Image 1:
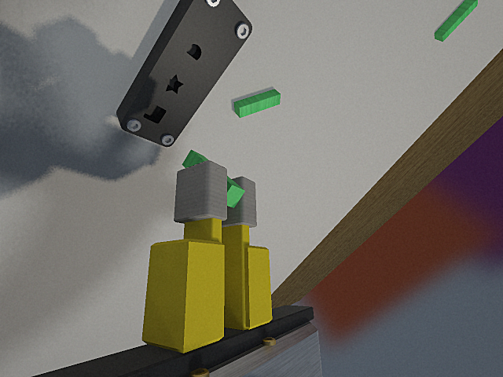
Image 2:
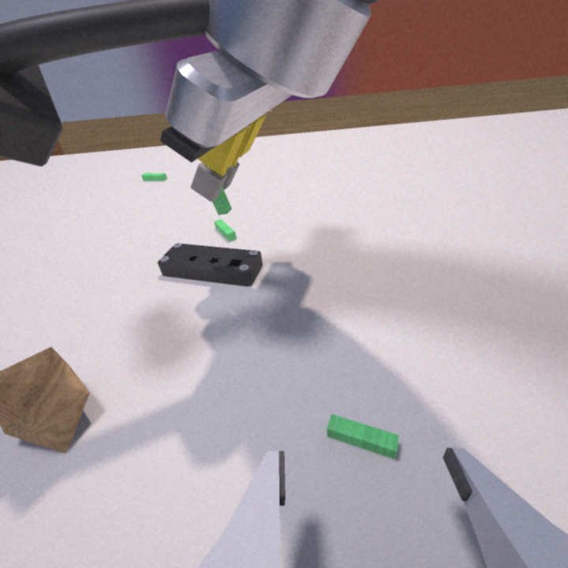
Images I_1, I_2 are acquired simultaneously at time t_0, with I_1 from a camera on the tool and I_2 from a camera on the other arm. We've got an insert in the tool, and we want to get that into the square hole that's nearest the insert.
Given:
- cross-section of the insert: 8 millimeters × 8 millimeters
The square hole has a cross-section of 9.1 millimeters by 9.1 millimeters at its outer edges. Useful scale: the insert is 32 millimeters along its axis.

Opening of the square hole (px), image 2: (235, 262)
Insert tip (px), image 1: (193, 160)
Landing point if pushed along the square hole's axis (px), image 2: (235, 258)
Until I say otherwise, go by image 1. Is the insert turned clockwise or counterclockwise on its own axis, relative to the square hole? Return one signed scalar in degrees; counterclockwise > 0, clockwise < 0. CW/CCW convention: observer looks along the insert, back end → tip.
-3
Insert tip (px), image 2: (225, 211)
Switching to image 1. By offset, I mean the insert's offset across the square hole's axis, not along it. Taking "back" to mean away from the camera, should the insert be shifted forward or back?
forward
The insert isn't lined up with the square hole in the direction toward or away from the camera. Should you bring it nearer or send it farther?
Nearer
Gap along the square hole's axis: 40.3 mm
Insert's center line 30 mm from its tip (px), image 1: (230, 194)
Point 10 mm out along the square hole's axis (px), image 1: (160, 123)
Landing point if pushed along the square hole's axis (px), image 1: (166, 114)
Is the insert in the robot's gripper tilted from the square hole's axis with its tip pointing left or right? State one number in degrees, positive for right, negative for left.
-11
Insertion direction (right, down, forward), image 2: [0.07, 0.77, 0.63]
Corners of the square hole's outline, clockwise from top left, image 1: (151, 102), (167, 110), (158, 124), (142, 116)
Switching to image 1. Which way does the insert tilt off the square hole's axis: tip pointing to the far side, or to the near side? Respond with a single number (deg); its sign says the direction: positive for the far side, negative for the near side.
8
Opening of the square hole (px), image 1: (155, 113)
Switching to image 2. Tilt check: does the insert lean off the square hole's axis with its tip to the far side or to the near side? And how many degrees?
Near side, 6°
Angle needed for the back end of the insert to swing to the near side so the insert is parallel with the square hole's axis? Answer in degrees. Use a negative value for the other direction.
6
